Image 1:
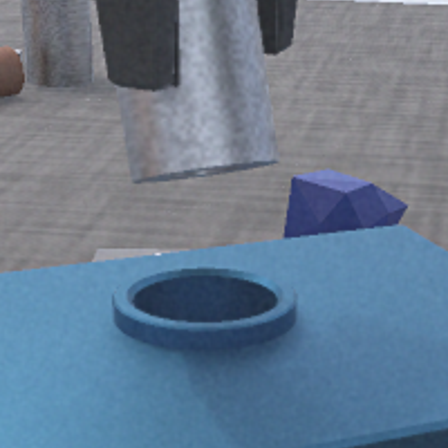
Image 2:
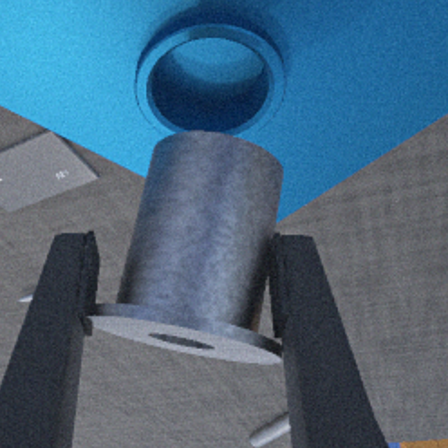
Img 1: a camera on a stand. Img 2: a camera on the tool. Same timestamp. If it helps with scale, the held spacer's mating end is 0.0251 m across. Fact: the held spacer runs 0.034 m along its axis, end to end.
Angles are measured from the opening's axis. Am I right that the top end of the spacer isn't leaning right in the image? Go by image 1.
Yes

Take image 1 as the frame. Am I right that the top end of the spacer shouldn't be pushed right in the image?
No

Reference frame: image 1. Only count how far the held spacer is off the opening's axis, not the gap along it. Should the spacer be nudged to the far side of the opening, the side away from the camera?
Yes

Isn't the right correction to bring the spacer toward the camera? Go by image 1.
No

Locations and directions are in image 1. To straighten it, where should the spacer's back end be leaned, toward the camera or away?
It should be leaned toward the camera.

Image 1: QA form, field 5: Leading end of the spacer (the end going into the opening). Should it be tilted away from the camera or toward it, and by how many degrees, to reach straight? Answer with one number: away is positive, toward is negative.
18°
